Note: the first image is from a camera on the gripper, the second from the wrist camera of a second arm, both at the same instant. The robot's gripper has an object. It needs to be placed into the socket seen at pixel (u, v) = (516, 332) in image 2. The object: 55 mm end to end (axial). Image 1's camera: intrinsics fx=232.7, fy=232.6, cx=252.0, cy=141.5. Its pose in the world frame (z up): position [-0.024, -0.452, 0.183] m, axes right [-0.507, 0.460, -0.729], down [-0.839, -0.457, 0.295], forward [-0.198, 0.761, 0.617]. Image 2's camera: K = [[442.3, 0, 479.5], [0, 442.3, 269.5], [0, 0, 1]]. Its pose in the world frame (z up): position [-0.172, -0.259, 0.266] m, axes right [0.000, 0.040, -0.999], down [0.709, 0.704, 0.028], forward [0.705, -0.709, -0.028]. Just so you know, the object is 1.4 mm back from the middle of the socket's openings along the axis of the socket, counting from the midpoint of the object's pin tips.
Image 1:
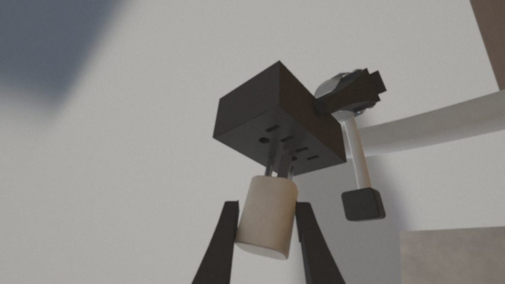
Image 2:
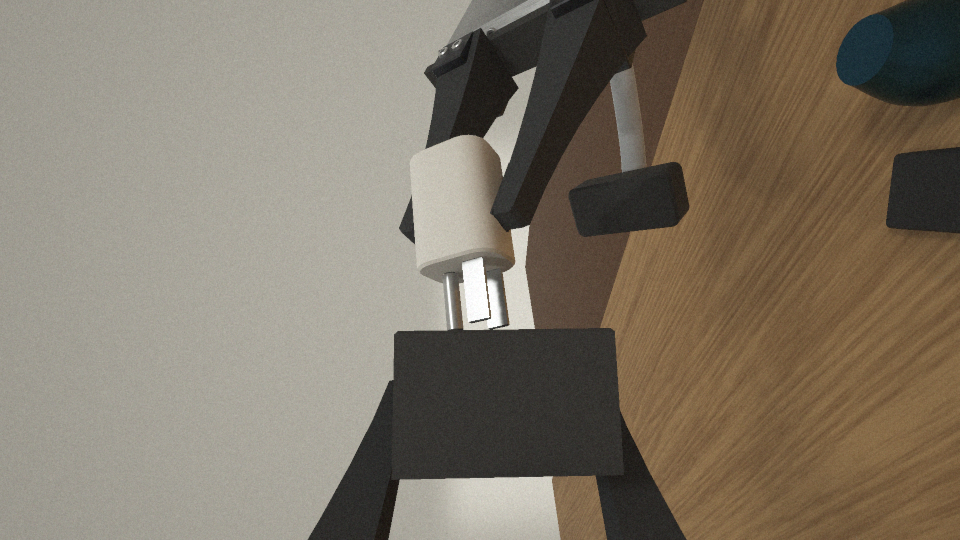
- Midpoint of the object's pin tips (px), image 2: x=473, y=328

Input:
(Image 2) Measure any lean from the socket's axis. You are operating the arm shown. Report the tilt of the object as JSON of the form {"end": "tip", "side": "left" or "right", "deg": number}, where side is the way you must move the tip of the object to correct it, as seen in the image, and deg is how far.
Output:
{"end": "tip", "side": "left", "deg": 5.9}

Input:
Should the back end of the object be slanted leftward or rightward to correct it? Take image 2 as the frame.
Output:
It should be slanted rightward.
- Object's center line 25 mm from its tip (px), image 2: x=464, y=246
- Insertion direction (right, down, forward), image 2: [0.01, 0.99, -0.17]
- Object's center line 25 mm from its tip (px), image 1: x=272, y=196

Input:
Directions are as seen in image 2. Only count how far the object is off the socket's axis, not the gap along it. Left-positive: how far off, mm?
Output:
11.8 mm

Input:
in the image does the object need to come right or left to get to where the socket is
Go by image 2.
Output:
right
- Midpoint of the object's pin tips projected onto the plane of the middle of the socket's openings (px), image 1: x=280, y=158
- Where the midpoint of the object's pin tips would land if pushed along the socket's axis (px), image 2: x=473, y=333

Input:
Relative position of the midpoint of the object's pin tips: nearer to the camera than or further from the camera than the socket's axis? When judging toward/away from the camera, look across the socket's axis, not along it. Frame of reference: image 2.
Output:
Further

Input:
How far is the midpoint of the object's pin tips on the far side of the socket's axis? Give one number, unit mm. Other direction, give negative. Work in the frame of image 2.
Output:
+4.4

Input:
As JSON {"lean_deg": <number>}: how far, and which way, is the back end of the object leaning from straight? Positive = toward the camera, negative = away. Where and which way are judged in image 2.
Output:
{"lean_deg": -9.4}
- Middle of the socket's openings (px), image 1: x=300, y=156
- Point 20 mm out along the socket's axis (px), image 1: x=301, y=186
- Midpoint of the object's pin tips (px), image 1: x=280, y=160

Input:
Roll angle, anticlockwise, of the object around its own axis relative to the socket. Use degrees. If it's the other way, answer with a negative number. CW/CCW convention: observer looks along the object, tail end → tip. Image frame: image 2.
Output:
-26.3
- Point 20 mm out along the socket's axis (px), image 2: x=514, y=259

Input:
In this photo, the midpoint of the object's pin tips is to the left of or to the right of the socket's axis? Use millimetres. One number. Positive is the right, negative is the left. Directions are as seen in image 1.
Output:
-12.3

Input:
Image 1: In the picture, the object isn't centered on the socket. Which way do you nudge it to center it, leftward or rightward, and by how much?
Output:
Rightward, 12.3 mm
